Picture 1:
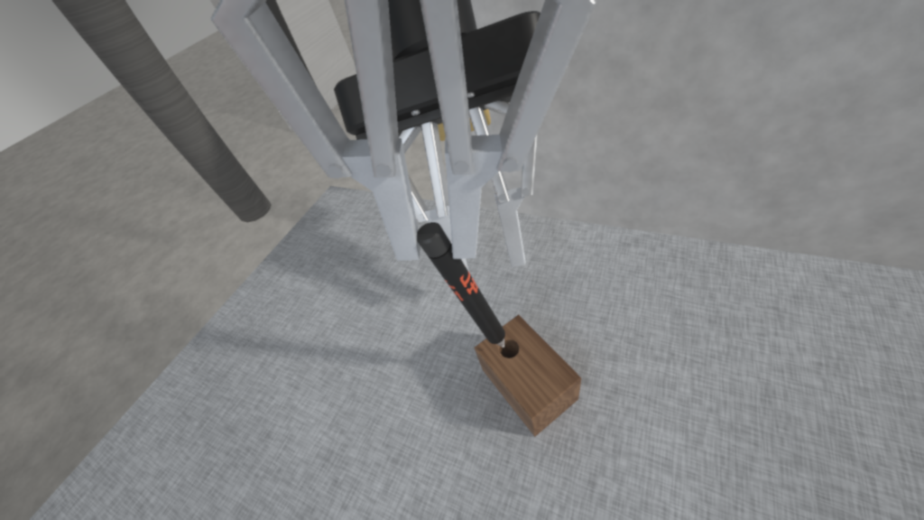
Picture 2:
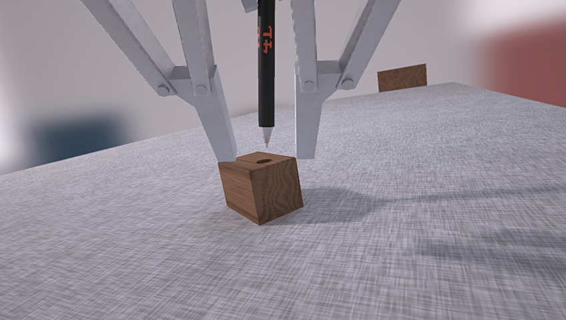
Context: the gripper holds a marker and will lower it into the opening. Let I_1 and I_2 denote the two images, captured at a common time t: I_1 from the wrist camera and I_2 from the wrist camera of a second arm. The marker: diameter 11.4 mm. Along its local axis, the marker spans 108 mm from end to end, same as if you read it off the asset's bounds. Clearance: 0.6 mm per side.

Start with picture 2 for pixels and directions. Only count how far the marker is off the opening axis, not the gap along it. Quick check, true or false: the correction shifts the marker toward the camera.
True
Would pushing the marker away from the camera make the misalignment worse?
Yes
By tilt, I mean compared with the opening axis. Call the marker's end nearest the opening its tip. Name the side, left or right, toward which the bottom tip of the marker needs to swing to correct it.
right
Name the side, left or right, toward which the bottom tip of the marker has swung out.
left
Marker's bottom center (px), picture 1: (503, 346)
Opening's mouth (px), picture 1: (509, 348)
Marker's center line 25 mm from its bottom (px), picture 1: (491, 327)
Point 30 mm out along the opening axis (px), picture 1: (503, 325)
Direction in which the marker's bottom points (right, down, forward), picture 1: [0.36, 0.60, 0.72]
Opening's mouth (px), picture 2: (264, 160)
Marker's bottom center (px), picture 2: (266, 148)
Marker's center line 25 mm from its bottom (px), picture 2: (266, 113)
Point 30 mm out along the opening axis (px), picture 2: (257, 119)
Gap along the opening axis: 8.7 mm
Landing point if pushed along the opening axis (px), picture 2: (268, 159)
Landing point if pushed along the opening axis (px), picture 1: (504, 352)
